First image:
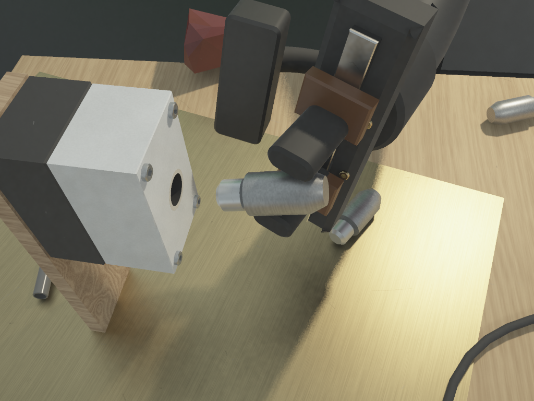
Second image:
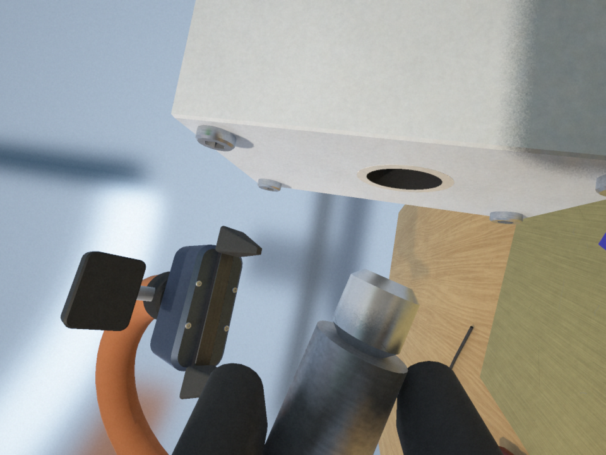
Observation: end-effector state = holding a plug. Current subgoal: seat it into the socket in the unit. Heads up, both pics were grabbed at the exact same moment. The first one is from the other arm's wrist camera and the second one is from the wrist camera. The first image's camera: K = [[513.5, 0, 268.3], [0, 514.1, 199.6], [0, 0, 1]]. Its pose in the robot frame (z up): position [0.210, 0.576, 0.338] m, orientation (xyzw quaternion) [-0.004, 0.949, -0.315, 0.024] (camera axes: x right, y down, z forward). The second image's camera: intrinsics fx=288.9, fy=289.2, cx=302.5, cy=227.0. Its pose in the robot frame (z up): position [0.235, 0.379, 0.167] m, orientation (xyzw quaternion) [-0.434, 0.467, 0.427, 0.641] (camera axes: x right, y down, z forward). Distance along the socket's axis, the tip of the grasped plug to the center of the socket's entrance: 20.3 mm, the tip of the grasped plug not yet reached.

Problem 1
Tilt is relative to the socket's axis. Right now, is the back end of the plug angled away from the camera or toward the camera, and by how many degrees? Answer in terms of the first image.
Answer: Toward the camera, 10.6 degrees
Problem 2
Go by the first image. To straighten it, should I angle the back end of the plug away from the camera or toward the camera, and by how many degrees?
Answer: Away from the camera, 10.6 degrees
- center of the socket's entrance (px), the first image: (176, 189)
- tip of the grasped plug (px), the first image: (220, 195)
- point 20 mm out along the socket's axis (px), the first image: (219, 195)
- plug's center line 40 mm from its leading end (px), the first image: (308, 191)
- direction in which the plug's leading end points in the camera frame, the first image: [-0.95, 0.04, 0.32]
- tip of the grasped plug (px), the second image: (388, 278)
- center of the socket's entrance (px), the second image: (402, 180)
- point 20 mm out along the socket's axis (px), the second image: (387, 277)
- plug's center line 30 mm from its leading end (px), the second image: (328, 420)
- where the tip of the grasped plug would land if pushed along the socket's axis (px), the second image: (403, 180)
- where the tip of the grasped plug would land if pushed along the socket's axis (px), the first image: (176, 190)
